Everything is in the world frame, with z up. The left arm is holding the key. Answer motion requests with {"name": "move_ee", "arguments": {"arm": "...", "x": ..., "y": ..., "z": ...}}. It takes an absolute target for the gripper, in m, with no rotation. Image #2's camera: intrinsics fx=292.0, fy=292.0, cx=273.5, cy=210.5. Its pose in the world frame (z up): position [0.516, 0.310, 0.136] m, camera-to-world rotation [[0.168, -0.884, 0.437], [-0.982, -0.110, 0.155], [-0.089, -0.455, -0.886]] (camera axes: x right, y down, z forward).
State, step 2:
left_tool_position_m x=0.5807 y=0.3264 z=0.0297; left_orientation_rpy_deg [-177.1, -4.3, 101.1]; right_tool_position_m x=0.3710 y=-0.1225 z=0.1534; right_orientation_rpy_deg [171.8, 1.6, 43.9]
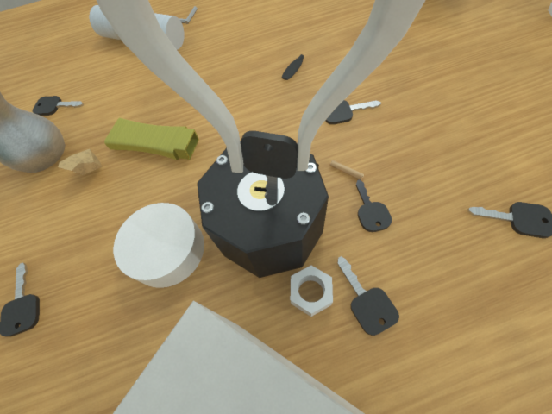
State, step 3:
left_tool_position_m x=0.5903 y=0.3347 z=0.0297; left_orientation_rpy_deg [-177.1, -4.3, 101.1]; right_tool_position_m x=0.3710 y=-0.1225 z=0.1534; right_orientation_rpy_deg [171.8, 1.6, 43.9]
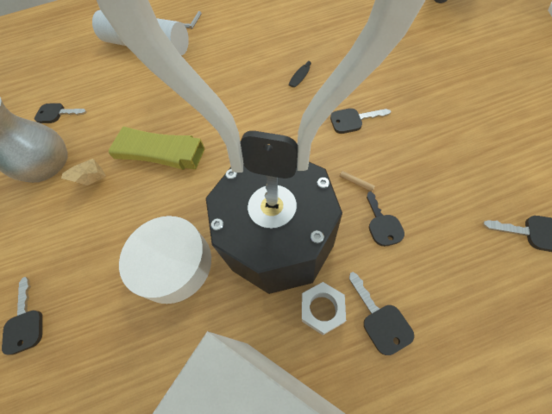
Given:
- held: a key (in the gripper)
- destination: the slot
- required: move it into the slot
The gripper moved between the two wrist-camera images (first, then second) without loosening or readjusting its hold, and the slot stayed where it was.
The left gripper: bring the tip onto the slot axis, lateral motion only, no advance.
{"name": "move_ee", "arguments": {"arm": "left", "x": 0.5904, "y": 0.3346, "z": 0.0297}}

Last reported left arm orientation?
[-177.1, -4.3, 101.1]

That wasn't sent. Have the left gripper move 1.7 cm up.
{"name": "move_ee", "arguments": {"arm": "left", "x": 0.5903, "y": 0.3347, "z": 0.0467}}
